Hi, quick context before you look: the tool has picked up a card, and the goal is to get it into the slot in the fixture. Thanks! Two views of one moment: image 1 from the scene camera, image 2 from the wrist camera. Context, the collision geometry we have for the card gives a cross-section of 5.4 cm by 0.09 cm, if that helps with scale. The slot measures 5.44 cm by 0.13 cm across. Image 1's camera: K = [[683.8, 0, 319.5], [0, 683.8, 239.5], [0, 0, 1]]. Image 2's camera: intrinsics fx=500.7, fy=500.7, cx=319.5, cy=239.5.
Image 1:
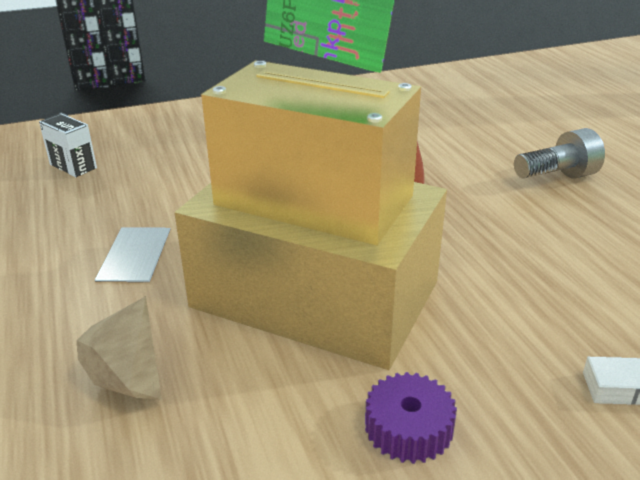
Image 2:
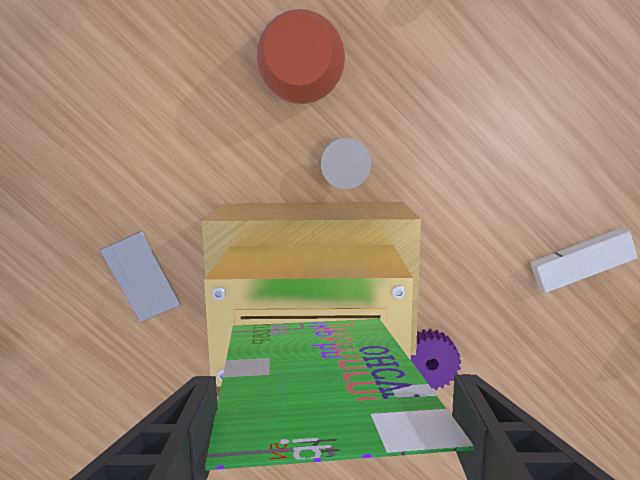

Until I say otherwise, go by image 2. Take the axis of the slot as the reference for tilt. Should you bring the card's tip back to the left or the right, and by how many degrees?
The right, 6°
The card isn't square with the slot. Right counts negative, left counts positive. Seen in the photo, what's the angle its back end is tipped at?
-6°
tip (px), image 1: (320, 56)
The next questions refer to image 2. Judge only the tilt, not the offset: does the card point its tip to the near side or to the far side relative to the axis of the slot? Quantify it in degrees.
far side, 5 deg
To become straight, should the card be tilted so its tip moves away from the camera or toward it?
It should be tilted so its tip moves toward the camera.
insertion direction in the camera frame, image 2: [0.01, -0.23, 0.97]
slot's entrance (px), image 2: (310, 317)
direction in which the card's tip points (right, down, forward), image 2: [-0.11, -0.15, 0.98]
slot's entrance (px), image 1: (321, 81)
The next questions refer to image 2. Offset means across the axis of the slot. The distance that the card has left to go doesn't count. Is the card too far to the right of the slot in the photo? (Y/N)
N
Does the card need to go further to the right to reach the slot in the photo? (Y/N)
Y
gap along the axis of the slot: 10 mm
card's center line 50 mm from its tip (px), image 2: (322, 381)
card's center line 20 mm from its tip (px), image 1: (327, 8)
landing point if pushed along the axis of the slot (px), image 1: (321, 79)
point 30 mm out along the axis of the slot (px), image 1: (320, 9)
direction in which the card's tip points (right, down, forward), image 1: [-0.13, 0.84, 0.53]
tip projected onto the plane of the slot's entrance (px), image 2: (308, 312)
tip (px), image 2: (307, 323)
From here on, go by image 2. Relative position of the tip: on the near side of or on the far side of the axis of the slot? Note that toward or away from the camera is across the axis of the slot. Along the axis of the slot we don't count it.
near side
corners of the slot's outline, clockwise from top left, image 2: (242, 316), (377, 315), (377, 318), (243, 319)
